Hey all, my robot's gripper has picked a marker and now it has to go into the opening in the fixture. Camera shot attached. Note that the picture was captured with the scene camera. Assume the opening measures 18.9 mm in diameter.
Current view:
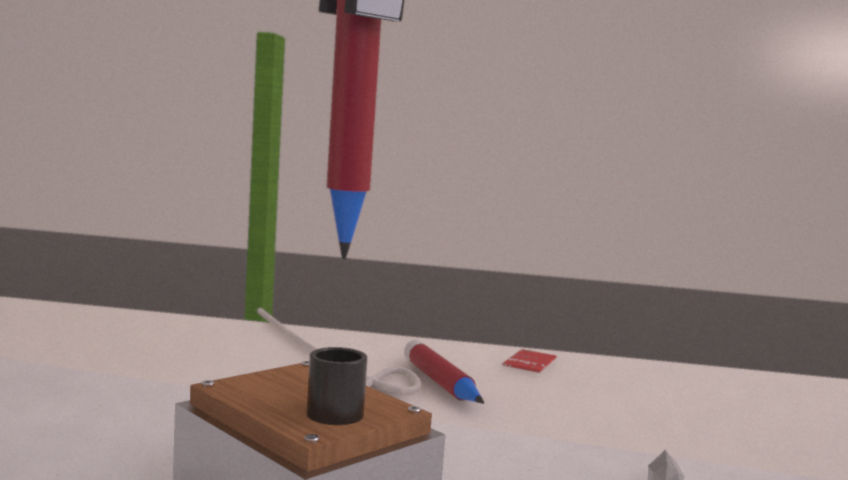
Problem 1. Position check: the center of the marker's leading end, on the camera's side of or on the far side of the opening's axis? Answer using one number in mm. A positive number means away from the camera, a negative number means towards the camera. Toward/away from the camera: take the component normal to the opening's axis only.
-0.1
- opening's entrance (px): (338, 354)
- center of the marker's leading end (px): (343, 258)
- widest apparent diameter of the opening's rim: 46 px
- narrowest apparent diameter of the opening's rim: 13 px
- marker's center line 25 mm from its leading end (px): (347, 197)
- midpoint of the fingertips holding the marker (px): (358, 16)
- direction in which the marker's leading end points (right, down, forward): [-0.08, 0.99, 0.15]
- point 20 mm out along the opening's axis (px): (341, 307)
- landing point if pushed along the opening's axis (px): (338, 354)
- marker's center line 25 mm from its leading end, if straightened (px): (347, 197)
